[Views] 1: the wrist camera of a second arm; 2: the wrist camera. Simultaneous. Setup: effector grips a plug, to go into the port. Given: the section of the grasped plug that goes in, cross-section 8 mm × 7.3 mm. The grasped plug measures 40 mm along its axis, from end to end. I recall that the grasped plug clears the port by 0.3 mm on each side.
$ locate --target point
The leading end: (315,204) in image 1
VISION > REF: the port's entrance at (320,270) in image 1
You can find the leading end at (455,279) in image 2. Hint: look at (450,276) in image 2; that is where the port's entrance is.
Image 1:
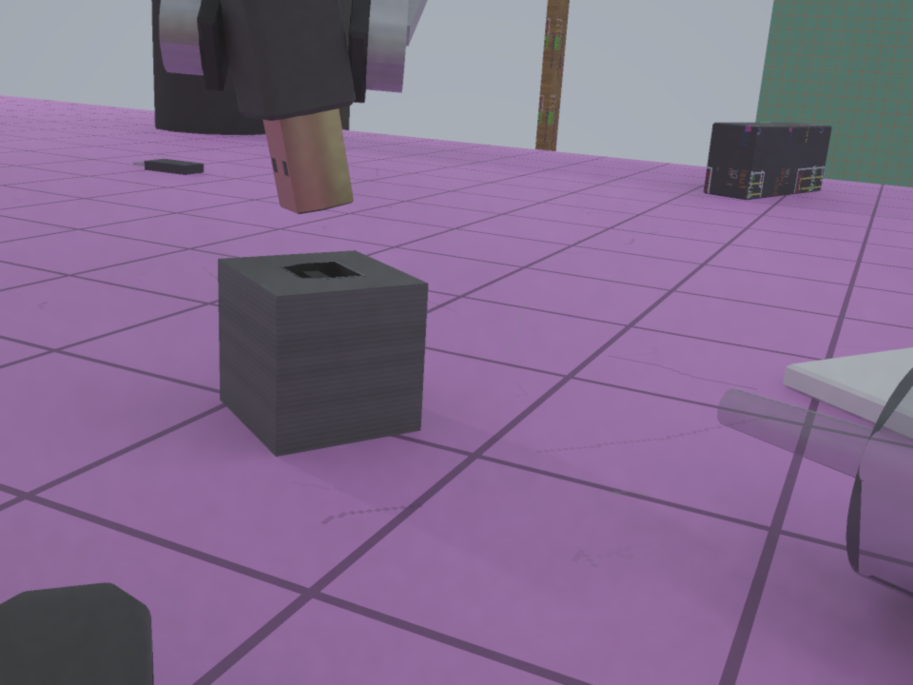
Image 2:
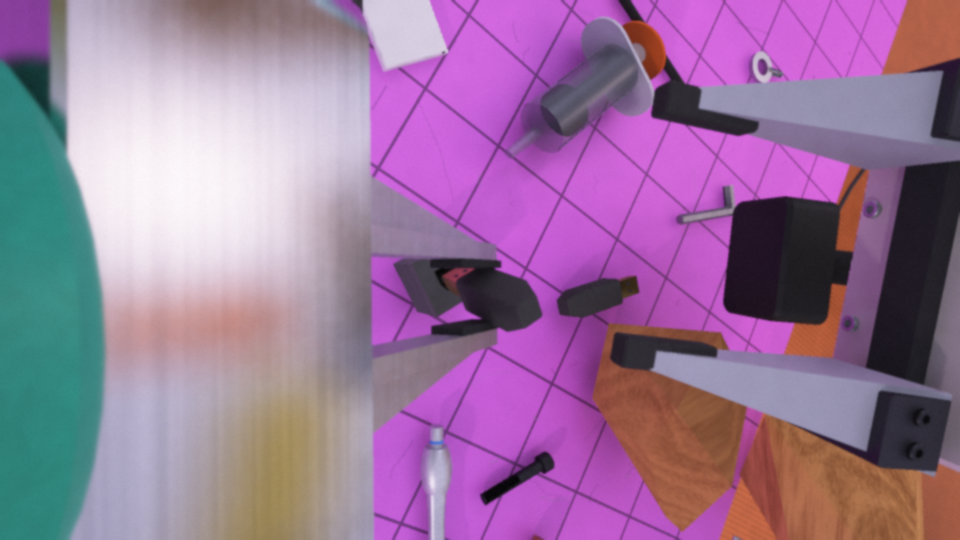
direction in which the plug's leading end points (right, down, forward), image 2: [-0.52, -0.19, 0.83]
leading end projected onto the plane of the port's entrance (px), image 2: (445,278)
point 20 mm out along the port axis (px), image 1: (323,111)
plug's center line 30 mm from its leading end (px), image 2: (508,302)

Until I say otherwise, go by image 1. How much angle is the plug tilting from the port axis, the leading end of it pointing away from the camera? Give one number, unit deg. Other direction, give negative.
4

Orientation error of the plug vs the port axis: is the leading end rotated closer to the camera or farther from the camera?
farther
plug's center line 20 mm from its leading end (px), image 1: (285,42)
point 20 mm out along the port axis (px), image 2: (476,277)
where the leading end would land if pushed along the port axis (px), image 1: (314,267)
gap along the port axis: 8.2 mm

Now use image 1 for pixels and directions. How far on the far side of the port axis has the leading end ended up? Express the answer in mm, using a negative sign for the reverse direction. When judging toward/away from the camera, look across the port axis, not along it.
1.7

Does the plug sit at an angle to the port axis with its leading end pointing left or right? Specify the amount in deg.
right, 11°

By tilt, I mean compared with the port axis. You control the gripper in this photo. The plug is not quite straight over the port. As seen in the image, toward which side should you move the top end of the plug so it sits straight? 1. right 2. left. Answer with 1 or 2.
1
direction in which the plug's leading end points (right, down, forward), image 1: [0.12, 0.92, 0.38]

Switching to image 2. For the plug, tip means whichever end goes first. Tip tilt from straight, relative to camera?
6° toward the camera.
